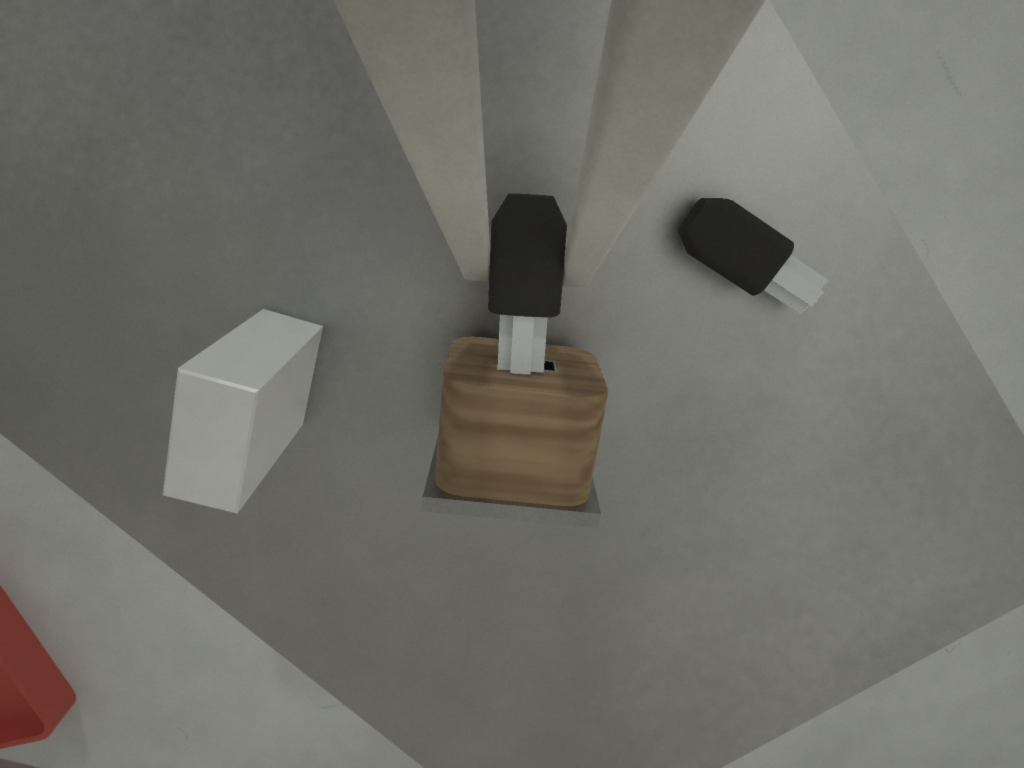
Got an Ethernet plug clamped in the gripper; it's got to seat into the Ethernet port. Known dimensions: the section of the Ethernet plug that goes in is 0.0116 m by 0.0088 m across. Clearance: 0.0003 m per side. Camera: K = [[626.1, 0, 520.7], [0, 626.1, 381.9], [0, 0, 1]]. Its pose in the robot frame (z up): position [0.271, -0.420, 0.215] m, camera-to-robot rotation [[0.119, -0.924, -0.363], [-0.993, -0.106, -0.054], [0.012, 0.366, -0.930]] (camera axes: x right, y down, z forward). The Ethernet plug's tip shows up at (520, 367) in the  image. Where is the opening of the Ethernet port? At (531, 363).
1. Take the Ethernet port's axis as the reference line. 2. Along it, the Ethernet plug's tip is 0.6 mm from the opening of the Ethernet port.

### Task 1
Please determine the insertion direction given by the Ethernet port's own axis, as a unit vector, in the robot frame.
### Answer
[-1.00, 0.00, 0.00]
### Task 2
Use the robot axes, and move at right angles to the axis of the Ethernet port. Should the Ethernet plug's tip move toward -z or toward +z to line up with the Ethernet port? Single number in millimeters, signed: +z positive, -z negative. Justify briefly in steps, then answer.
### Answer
Move to the right ≈ 2.5 mm, along [0.00, -1.00, 0.06]
Move away from the viewer ≈ 5.3 mm, along [0.00, -0.06, -1.00]
z: 2.5 × 0.06 + 5.3 × -1.0 = -5.1 mm
Answer: -5.1
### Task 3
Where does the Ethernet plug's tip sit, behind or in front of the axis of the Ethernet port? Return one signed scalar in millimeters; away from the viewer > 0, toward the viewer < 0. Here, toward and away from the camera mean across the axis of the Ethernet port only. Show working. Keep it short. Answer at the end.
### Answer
Tip at (520, 367), Ethernet port at (531, 363)
Gap along the axis ≈ 0.6 mm
Pushed straight in, it lands at (520, 369)
Its miss has a component of 6.9 px toward the viewer
Scale that way ≈ 1.3 px/mm
Offset = 6.9 / 1.3 = 5.3 mm
Answer: -5.3
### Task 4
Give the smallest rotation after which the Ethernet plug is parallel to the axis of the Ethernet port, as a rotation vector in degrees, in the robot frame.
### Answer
[0, -1, -4]
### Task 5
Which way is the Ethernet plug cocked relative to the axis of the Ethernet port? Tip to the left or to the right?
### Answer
Right
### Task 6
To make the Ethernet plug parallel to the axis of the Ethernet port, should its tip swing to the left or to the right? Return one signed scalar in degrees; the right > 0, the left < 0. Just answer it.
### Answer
-4
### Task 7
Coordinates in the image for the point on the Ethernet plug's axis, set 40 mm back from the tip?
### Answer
(530, 206)
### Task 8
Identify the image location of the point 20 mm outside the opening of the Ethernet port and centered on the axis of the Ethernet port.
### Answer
(540, 290)
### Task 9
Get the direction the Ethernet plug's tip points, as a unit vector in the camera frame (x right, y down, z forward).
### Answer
[-0.06, 0.94, 0.34]
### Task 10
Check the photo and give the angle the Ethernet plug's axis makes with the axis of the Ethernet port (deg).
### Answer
4°
